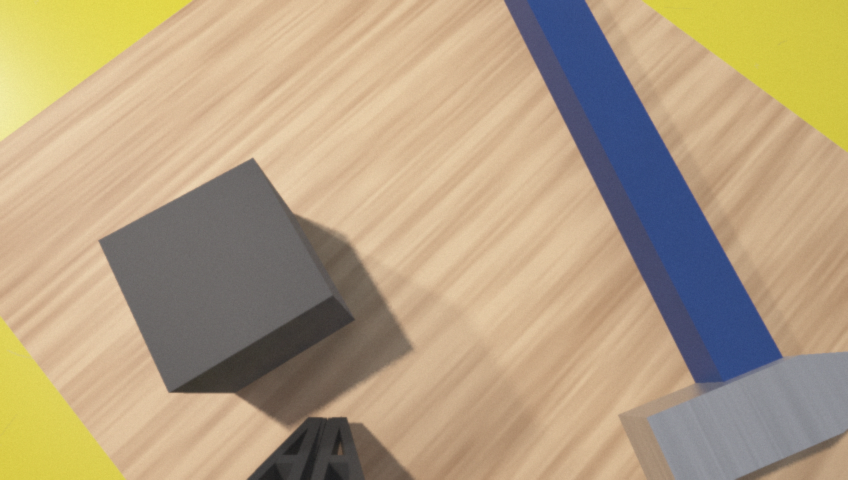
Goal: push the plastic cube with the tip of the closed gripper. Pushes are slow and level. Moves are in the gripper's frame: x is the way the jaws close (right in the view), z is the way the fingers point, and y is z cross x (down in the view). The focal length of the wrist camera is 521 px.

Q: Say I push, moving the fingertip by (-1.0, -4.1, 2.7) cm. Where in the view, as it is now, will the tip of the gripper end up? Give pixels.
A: (306, 275)

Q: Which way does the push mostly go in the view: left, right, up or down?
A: up

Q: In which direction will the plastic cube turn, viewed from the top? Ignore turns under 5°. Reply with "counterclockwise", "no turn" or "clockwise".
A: counterclockwise

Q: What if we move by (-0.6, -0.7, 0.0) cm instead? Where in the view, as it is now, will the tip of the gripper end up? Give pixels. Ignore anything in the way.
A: (307, 404)

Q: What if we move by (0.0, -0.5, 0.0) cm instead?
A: (327, 409)
